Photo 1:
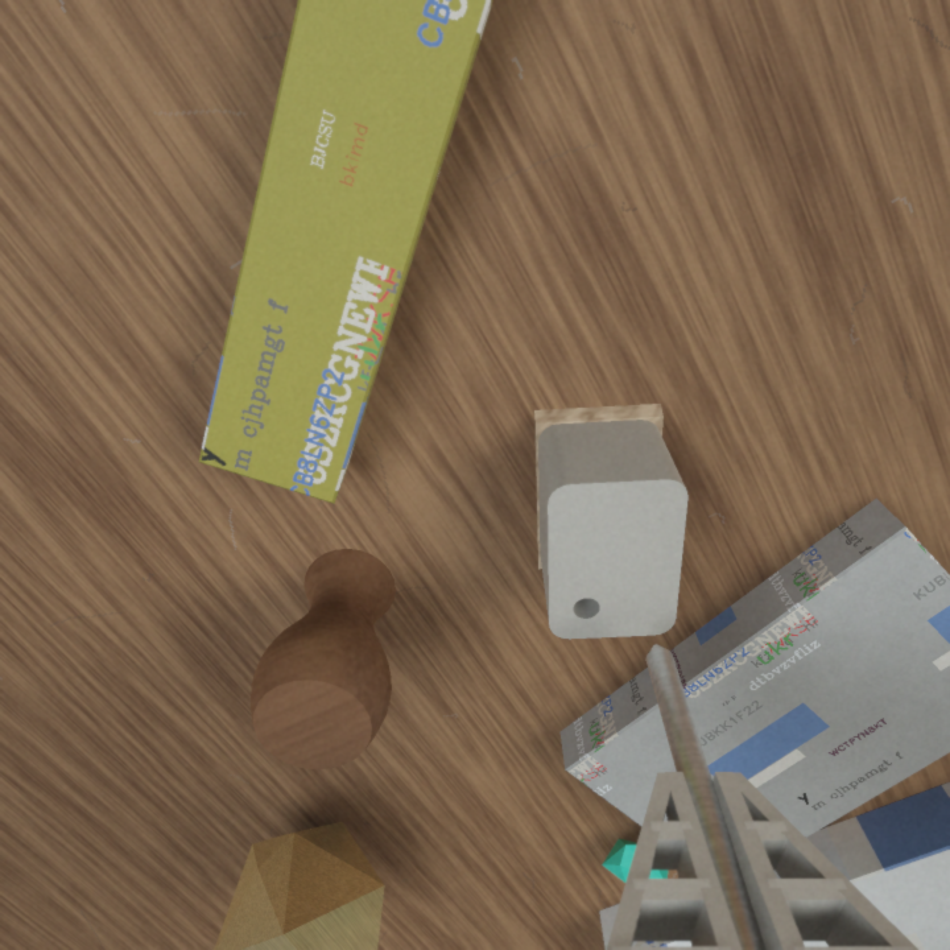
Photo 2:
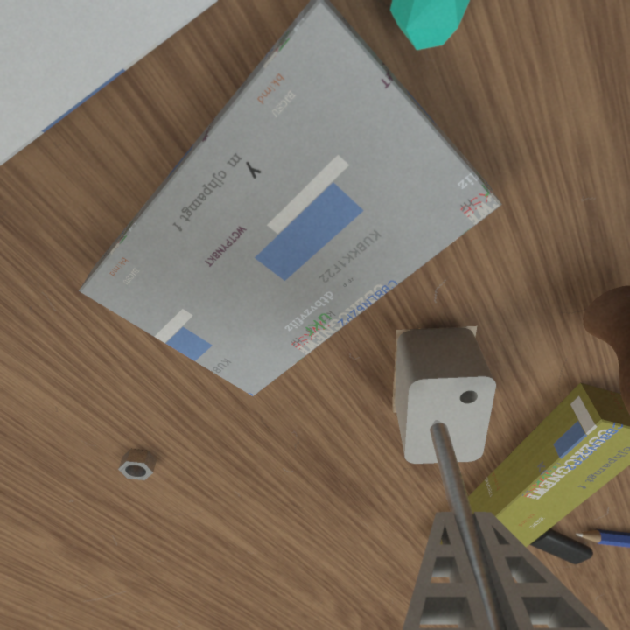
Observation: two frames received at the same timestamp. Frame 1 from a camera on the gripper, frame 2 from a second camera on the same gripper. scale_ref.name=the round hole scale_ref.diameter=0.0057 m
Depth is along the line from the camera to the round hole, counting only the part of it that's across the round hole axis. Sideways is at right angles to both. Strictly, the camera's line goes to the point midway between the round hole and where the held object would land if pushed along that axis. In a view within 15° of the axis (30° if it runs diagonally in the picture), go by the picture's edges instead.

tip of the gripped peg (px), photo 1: (656, 646)
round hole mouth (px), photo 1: (586, 608)
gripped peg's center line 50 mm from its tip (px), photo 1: (728, 892)
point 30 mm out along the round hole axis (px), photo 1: (608, 719)
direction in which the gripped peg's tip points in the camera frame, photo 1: [0.00, -0.51, 0.86]
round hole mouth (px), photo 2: (468, 397)
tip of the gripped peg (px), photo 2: (436, 421)
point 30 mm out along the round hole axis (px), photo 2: (497, 475)
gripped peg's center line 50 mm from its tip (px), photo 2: (483, 591)
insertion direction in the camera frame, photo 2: [0.00, -0.56, 0.83]
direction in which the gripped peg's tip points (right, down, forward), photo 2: [0.00, -0.56, 0.83]
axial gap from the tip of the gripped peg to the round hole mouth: 11.0 mm
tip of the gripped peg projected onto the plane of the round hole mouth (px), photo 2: (429, 395)
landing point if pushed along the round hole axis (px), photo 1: (645, 610)
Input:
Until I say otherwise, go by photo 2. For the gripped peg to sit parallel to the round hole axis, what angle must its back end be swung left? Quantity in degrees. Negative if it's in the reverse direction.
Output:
0
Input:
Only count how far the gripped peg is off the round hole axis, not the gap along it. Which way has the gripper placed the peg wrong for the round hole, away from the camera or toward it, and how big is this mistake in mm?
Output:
Toward the camera, 5.1 mm.
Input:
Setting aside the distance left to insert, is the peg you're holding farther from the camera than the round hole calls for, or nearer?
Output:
Nearer
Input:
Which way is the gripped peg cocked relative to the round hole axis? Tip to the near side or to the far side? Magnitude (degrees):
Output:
0°
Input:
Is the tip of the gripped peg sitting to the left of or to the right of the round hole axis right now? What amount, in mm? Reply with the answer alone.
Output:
left, 11.5 mm
